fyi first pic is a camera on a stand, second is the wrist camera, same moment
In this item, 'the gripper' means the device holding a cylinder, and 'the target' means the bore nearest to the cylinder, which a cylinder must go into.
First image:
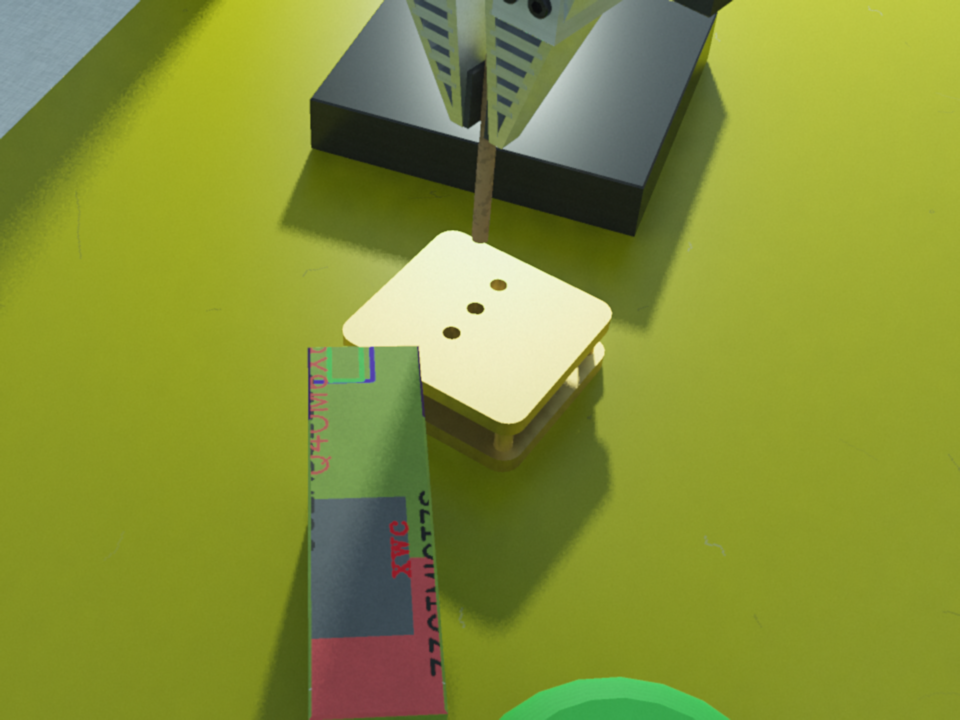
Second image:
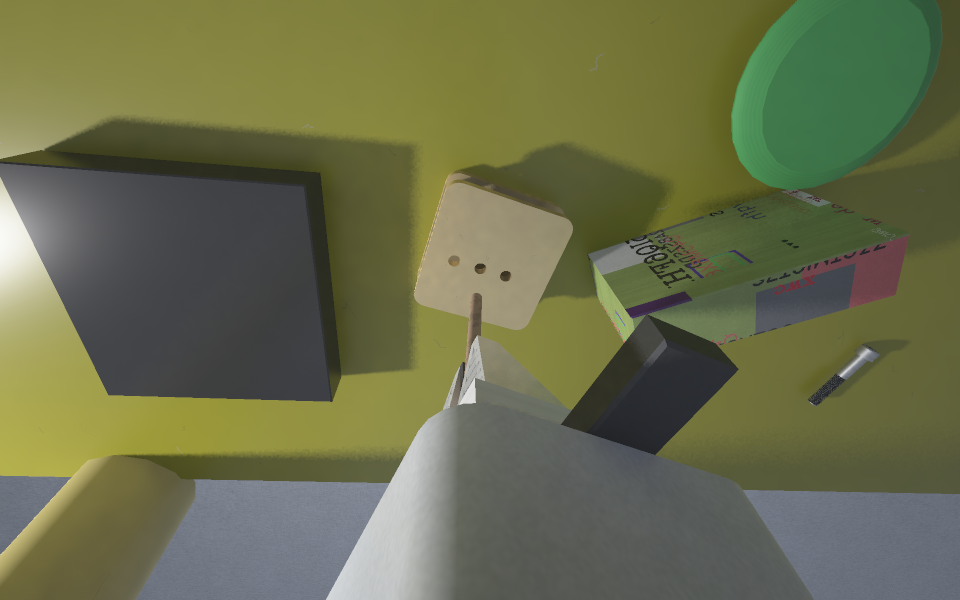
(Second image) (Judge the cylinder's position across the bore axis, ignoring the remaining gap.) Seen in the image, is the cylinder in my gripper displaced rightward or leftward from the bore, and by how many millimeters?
Leftward, 2.8 mm
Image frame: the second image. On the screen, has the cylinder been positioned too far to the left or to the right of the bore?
It has been positioned too far to the left.
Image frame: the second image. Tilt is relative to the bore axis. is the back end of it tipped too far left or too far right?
left
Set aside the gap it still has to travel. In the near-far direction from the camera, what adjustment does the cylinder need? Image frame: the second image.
Move it nearer the camera.
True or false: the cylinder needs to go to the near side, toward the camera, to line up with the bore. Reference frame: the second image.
True
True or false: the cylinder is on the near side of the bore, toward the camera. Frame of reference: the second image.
False
